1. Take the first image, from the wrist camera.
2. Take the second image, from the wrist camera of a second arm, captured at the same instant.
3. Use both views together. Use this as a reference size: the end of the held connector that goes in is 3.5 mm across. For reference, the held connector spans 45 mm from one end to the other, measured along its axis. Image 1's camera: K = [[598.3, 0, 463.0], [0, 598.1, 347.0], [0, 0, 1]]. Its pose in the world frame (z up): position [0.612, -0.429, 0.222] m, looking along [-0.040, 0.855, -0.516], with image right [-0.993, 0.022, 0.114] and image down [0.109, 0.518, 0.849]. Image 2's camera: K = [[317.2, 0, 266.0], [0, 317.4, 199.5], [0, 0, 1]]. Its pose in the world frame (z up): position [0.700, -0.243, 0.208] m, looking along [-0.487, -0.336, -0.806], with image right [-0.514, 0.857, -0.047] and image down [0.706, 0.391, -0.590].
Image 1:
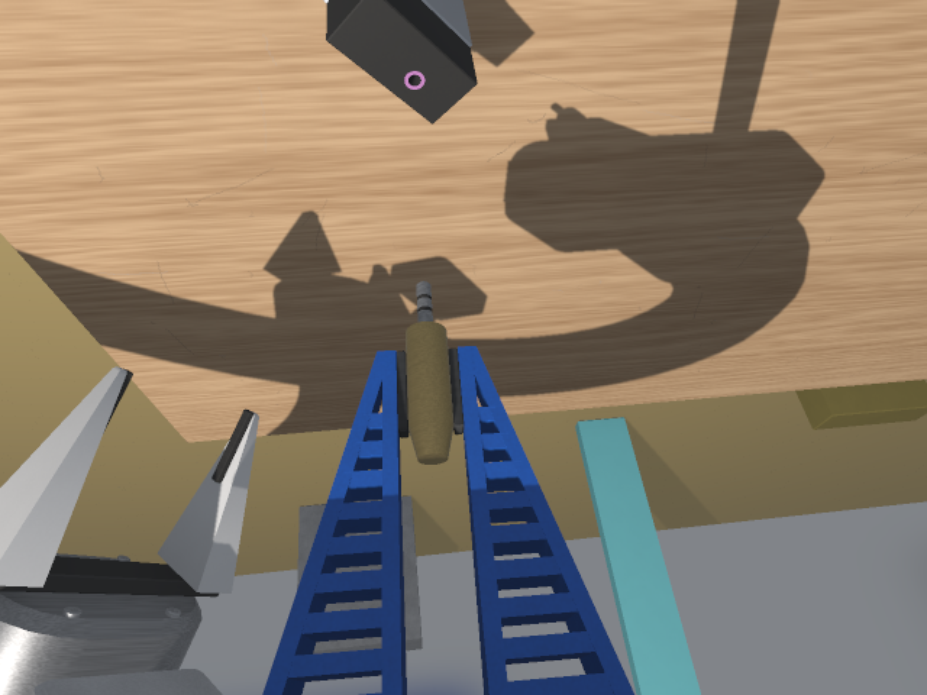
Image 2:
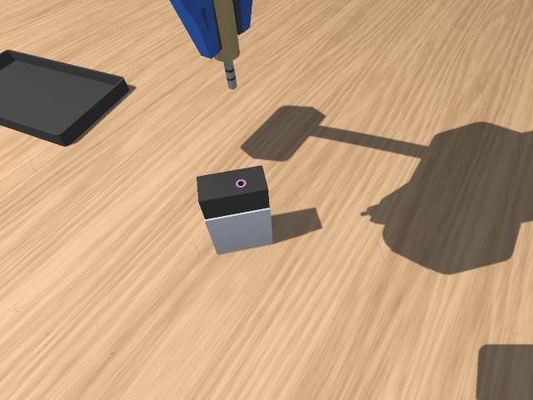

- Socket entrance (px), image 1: (414, 80)
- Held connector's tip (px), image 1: (423, 284)
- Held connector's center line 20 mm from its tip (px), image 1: (427, 355)
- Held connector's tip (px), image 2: (232, 87)
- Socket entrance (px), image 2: (240, 183)
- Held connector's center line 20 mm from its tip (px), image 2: (223, 37)
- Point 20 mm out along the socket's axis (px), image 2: (236, 159)
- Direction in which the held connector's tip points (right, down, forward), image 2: [0.07, 0.57, 0.82]
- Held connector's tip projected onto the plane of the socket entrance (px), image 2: (248, 192)
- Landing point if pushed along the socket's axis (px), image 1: (405, 104)

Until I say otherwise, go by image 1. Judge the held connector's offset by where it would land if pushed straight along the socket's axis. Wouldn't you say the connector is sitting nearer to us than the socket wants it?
No

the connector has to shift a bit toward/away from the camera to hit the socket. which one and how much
toward, 7.7 mm

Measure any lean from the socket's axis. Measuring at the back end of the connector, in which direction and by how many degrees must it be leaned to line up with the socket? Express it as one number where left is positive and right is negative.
-2.1°

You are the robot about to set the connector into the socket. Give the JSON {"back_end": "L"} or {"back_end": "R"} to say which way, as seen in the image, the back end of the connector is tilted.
{"back_end": "L"}

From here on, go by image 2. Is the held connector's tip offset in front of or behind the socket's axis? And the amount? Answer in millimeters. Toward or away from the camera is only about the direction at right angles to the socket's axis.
7.6 mm in front

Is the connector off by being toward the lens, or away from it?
Toward the lens, 7.6 mm.
